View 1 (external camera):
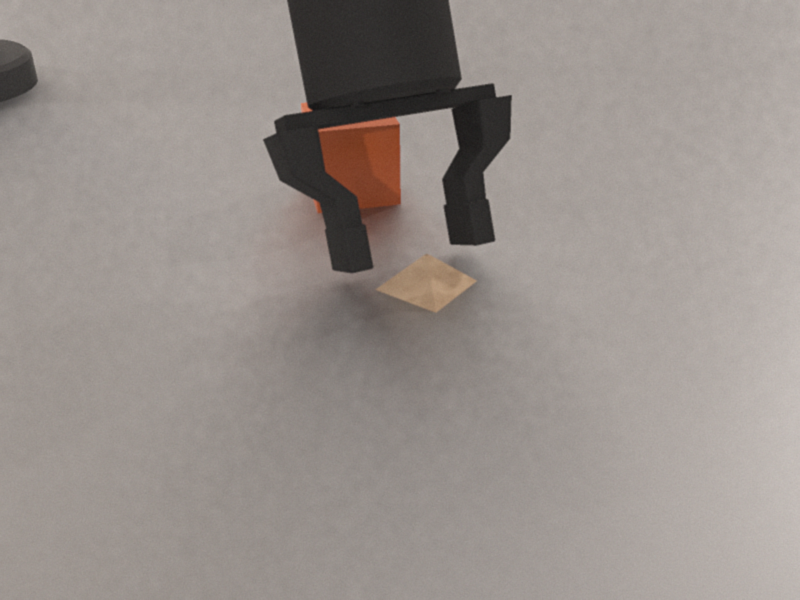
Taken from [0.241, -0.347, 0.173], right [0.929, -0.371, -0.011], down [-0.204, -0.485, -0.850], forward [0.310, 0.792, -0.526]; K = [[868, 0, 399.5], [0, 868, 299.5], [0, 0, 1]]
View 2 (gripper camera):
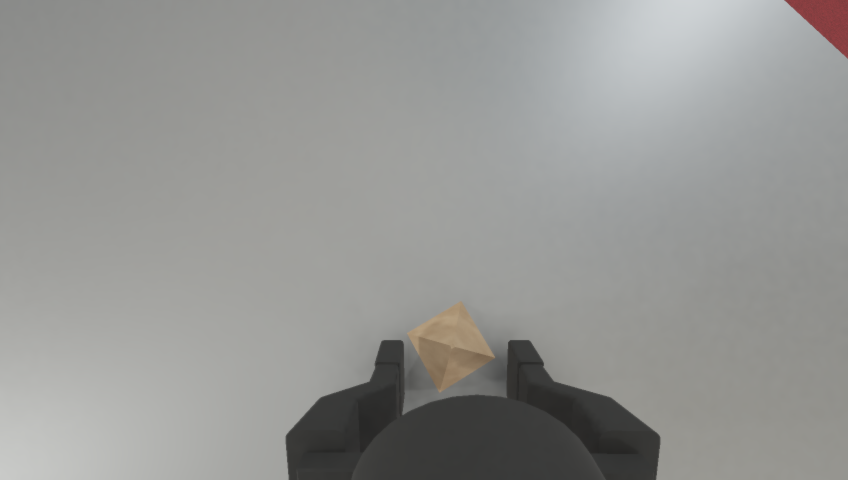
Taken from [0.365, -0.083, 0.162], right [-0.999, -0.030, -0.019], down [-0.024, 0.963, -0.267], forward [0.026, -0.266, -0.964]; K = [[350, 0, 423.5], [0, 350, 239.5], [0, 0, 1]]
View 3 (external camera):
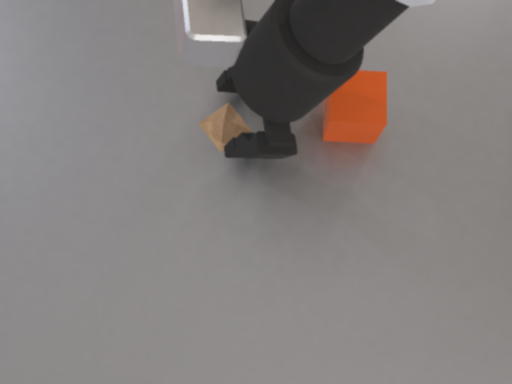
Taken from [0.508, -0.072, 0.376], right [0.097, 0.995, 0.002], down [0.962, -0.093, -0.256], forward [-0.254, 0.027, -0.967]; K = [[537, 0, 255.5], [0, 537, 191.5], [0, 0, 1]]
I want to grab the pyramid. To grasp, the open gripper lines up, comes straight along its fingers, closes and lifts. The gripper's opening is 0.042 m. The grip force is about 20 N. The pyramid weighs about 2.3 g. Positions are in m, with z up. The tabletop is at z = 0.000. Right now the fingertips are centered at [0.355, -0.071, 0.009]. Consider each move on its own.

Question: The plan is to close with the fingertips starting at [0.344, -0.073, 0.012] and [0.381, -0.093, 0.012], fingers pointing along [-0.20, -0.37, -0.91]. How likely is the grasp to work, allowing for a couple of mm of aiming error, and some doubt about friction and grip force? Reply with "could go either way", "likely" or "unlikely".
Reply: unlikely

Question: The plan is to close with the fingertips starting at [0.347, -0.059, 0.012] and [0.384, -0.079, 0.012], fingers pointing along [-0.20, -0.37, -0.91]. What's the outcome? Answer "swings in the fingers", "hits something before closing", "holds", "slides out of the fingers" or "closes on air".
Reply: closes on air

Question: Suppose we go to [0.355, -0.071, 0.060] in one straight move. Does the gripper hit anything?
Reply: No.
